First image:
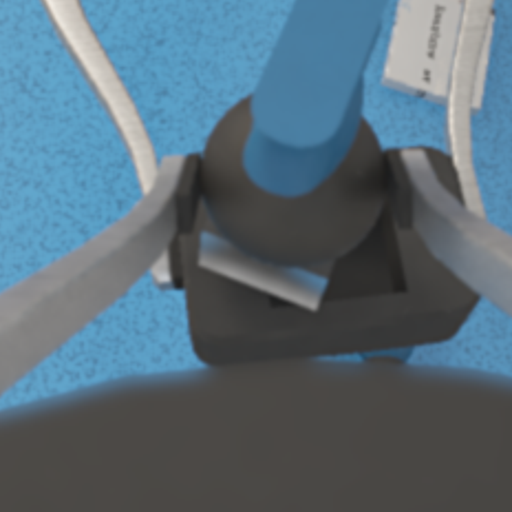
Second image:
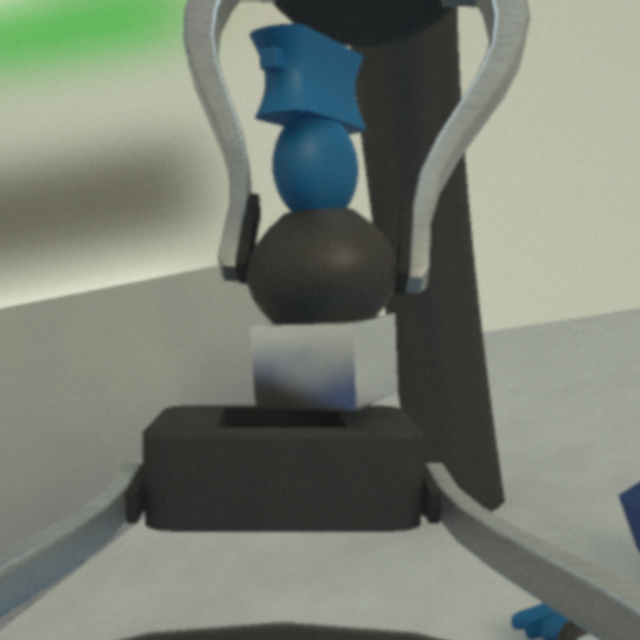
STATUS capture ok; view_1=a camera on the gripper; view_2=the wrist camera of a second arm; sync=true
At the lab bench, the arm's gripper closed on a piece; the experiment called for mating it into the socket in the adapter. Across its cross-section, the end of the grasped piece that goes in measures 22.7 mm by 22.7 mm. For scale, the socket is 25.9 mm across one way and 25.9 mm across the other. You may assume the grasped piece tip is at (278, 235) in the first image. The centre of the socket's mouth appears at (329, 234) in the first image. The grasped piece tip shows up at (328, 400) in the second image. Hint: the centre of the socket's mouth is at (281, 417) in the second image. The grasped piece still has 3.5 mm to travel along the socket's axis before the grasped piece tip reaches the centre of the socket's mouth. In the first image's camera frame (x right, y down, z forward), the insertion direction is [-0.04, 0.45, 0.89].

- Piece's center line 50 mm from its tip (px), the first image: (310, 105)
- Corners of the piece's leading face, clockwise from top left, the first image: (245, 166), (350, 207), (312, 308), (202, 265)
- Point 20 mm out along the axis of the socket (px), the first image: (338, 193)
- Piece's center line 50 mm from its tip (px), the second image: (315, 155)
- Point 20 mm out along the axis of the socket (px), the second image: (281, 322)
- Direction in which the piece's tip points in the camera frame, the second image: [0.06, 0.98, 0.19]
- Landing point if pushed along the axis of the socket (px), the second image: (328, 417)
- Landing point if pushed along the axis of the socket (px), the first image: (277, 241)
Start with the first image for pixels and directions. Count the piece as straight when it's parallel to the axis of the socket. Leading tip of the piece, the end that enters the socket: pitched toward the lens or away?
Toward the lens
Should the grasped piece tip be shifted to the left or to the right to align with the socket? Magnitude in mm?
Right, 9.5 mm
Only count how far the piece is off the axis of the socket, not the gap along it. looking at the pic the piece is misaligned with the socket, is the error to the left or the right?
to the left
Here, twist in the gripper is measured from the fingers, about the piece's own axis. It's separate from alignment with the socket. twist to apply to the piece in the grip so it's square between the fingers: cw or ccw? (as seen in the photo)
ccw
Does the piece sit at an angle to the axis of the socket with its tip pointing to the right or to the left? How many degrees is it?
Left, 3.1°
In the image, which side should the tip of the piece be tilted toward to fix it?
Right
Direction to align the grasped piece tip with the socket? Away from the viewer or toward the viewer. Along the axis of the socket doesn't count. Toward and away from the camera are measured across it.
Away
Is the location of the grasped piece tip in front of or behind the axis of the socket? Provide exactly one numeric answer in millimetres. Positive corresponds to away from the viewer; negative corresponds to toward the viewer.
-3.1
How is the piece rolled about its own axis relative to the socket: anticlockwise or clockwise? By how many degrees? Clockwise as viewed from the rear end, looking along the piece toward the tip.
Clockwise, 28.2°
